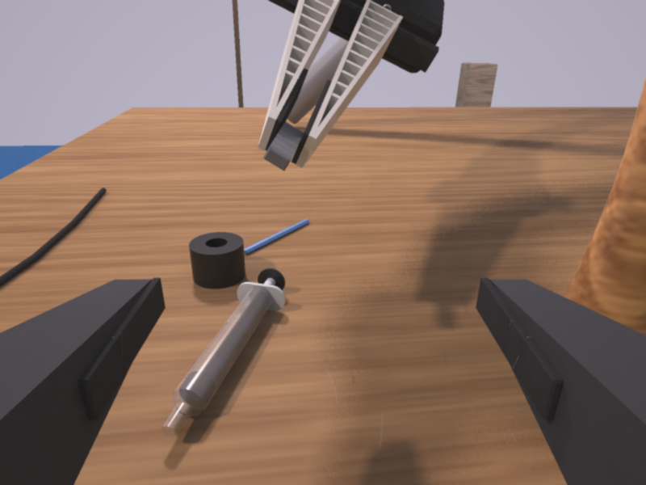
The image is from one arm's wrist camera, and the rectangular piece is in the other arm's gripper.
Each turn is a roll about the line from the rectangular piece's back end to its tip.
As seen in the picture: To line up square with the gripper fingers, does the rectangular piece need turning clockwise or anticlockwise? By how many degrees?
7 degrees anticlockwise
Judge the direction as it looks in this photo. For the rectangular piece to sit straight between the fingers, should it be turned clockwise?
no
